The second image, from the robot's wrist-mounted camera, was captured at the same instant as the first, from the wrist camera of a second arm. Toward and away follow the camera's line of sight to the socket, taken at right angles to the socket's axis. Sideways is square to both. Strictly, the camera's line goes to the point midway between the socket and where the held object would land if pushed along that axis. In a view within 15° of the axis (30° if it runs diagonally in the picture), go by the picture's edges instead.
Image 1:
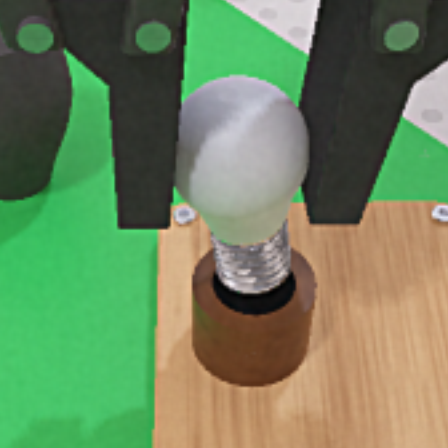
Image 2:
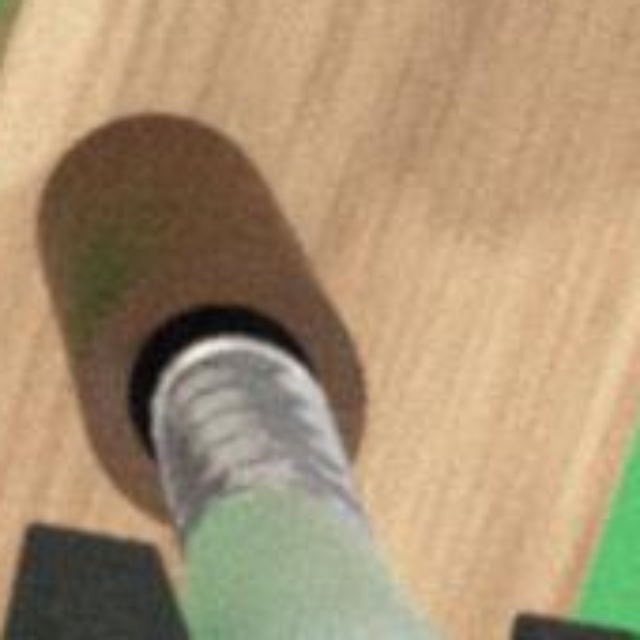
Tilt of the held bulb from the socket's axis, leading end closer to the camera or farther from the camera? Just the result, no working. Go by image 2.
farther
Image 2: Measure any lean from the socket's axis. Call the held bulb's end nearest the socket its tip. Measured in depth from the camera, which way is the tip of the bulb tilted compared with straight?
Away from the camera
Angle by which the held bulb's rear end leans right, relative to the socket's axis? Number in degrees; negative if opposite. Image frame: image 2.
-6
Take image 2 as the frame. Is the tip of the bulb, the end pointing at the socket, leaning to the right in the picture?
Yes
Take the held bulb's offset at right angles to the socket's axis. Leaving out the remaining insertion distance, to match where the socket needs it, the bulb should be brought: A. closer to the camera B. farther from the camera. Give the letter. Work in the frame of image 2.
B
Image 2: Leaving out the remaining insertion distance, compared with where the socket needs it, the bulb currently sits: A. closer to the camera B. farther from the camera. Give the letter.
A
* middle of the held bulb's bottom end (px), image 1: [254, 266]
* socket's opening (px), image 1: [254, 282]
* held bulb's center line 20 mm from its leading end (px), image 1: [242, 189]
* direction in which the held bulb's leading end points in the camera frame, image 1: [0.17, 0.61, 0.78]
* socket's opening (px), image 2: [223, 397]
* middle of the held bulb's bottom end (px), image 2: [242, 421]
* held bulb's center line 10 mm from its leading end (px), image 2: [275, 544]
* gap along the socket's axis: 3.3 mm
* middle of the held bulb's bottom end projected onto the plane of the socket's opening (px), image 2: [227, 384]
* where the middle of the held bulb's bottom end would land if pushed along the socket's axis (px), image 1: [253, 278]
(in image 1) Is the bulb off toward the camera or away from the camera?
away from the camera
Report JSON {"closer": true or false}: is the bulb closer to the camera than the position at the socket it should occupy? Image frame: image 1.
{"closer": false}
